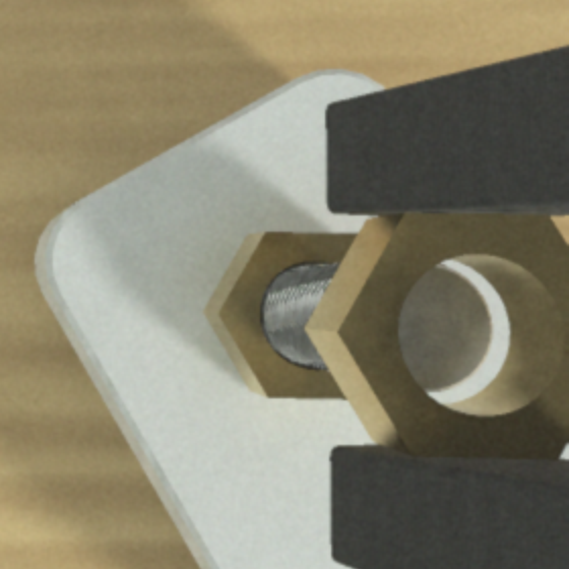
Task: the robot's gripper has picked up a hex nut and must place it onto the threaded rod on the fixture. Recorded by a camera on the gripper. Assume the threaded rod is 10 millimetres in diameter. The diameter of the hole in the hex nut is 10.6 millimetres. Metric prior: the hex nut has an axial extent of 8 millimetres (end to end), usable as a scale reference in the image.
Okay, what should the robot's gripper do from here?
It's lined up and straight, so guide it straight on.

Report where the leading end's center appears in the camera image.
(434, 330)

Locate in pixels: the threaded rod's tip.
(426, 327)

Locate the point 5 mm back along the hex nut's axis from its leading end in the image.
(460, 332)

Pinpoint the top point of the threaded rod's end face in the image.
(431, 262)

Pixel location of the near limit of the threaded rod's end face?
(360, 319)

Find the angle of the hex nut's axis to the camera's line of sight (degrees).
19.4

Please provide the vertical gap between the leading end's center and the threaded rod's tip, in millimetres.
1.9

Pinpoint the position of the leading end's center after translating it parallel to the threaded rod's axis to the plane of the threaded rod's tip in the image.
(424, 329)

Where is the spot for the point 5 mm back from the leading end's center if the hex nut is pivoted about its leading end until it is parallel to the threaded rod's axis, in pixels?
(459, 333)
